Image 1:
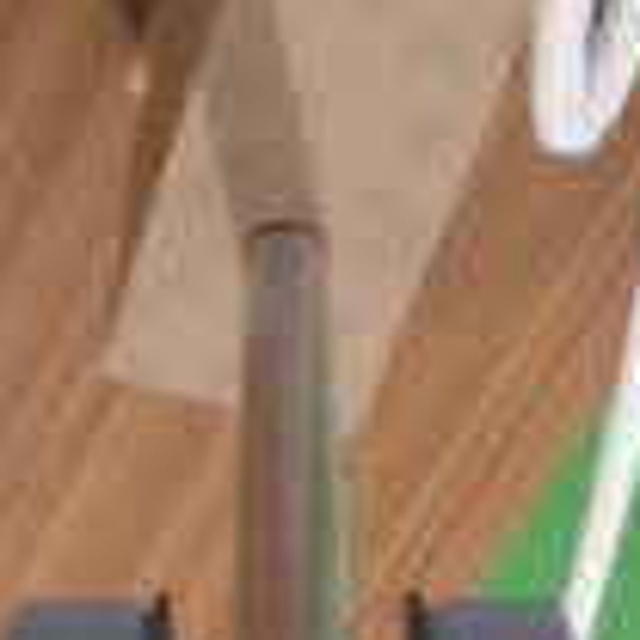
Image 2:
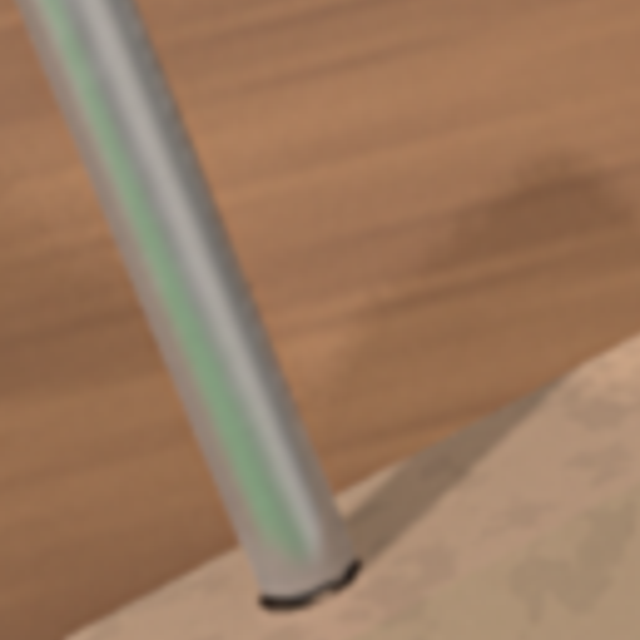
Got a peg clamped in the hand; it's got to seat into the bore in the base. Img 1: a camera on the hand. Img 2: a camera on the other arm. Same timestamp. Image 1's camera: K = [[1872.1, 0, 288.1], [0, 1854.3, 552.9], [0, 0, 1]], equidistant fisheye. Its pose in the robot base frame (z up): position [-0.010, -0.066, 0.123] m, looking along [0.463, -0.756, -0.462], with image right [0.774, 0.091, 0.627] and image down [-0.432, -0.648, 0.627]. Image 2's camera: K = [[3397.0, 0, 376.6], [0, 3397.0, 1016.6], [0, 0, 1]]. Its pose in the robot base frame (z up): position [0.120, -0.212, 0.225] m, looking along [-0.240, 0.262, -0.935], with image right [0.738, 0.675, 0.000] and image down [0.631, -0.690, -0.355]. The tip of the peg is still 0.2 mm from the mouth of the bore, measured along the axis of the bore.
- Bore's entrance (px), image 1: (285, 260)
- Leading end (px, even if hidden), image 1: (287, 260)
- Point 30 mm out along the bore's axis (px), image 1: (285, 536)
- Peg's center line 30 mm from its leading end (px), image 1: (287, 536)
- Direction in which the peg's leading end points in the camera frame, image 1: [0.00, -0.62, 0.78]
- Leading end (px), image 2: (311, 580)
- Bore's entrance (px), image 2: (310, 583)
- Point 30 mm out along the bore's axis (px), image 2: (108, 89)
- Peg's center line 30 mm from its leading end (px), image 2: (110, 85)
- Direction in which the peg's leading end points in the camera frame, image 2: [0.34, 0.80, 0.50]
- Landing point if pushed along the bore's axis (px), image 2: (312, 583)
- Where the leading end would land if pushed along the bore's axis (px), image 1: (287, 259)
